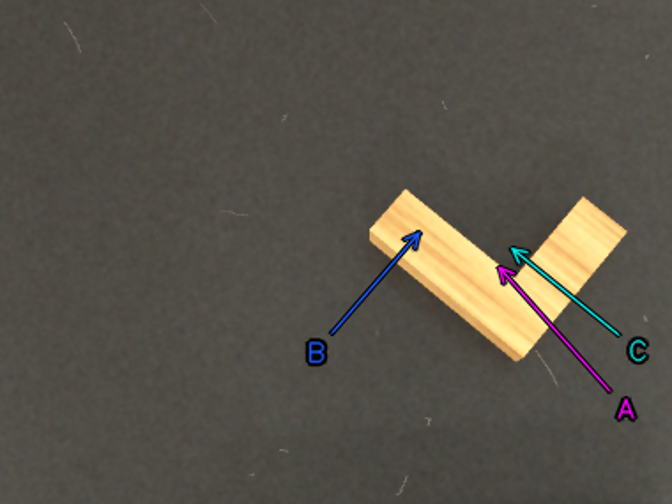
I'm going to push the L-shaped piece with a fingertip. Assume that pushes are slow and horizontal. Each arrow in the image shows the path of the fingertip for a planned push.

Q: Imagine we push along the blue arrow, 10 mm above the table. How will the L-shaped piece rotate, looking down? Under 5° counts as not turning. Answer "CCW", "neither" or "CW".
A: CW
